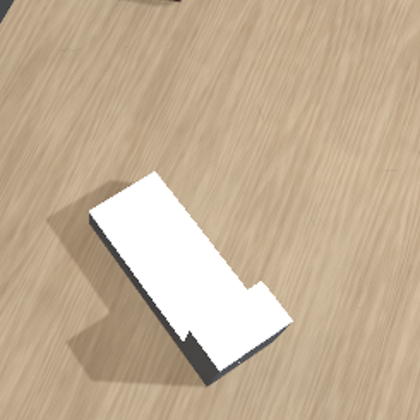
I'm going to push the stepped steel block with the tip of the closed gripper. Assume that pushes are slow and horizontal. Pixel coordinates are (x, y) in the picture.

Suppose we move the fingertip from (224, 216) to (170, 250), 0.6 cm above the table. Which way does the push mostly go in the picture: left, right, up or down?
left

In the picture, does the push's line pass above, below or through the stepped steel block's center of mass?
Above it

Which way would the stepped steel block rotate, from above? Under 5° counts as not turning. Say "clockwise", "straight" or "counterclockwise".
counterclockwise
